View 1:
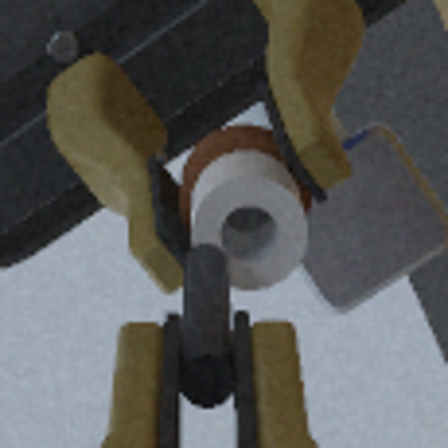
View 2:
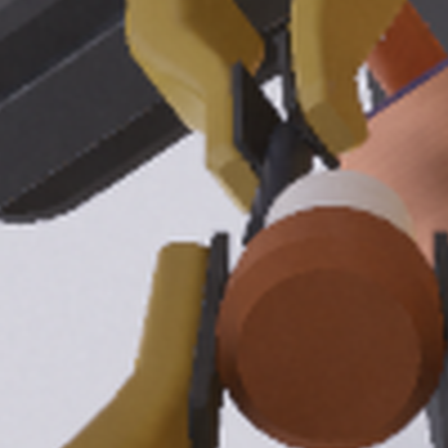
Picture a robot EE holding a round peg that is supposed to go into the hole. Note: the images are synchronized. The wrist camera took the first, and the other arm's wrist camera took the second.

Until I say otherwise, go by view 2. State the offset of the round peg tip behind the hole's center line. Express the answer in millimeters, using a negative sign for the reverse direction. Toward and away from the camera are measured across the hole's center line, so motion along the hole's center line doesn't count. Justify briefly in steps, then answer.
Tip at [270, 241], hole at [339, 243]
Gap along the axis ≈ 0.7 mm
Pushed straight in, it lands at [270, 243]
Its miss has a component of 11.3 px away from the viewer
Scale that way ≈ 11.83 px/mm
Offset = 11.3 / 11.83 = 1.0 mm
=> +1.0
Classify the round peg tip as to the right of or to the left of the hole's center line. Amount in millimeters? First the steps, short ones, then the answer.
Tip at [270, 241], hole at [339, 243]
Gap along the axis ≈ 0.7 mm
Pushed straight in, it lands at [270, 243]
Its miss has a component of 68.2 px to the left
Scale that way ≈ 12.35 px/mm
Offset = 68.2 / 12.35 = 5.5 mm
=> left, 5.5 mm
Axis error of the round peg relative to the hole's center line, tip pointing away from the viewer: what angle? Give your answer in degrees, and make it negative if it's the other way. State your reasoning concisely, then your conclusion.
Tip at [270, 241]
30 mm back along its center line: [292, 148]
If it were straight, that would be at [292, 148]
The difference has a component of 0.0 px away from the viewer
At about 9.68 px/mm, that's 0.0 / 9.68 = 0.0 mm
Its back end leans asin(0.0 / 30) = 0° that way
=> 0
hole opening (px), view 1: [249, 234]
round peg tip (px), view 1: [206, 264]
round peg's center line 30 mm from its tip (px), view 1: [207, 364]
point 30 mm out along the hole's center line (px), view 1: [261, 325]
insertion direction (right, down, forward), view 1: [0.01, -0.22, 0.98]
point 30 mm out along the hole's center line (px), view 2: [348, 150]
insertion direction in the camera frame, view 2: [-0.03, 0.19, -0.98]
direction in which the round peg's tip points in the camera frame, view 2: [-0.03, 0.19, -0.98]
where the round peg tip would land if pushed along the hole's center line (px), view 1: [206, 262]
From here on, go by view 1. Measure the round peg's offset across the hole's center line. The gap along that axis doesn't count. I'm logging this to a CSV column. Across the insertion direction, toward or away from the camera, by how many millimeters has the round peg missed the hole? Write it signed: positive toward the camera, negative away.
-2.8
